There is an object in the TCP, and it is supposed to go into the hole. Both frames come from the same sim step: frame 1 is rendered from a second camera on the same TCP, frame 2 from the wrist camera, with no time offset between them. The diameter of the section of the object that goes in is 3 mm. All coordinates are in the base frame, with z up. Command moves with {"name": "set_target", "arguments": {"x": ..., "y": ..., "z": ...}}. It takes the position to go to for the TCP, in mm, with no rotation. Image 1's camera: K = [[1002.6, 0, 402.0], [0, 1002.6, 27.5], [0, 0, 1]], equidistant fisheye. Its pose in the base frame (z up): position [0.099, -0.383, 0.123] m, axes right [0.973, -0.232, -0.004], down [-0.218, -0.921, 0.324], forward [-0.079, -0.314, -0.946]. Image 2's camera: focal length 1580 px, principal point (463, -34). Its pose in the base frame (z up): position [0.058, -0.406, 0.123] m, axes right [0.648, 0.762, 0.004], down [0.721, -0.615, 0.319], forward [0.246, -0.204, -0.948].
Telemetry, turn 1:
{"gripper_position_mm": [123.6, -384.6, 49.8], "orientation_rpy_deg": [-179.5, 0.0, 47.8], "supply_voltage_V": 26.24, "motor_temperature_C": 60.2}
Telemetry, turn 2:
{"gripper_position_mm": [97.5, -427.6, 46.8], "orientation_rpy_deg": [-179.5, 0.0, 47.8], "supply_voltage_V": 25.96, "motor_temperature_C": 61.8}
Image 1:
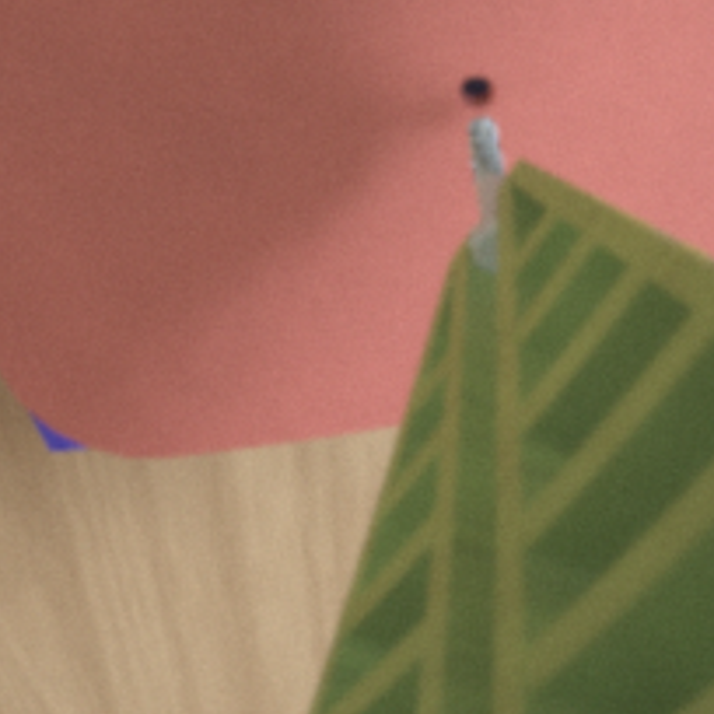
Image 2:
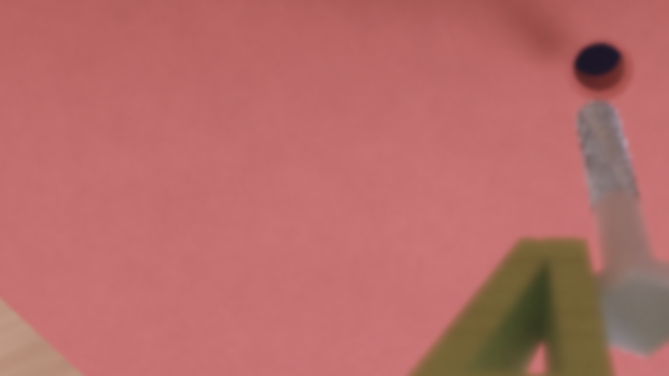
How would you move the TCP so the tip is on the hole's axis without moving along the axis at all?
{"name": "set_target", "arguments": {"x": 97.7, "y": -426.7, "z": 46.8}}

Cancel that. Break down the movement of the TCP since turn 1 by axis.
[-26.1, -43.0, -3.0]

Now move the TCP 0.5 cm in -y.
{"name": "set_target", "arguments": {"x": 97.5, "y": -432.6, "z": 46.8}}
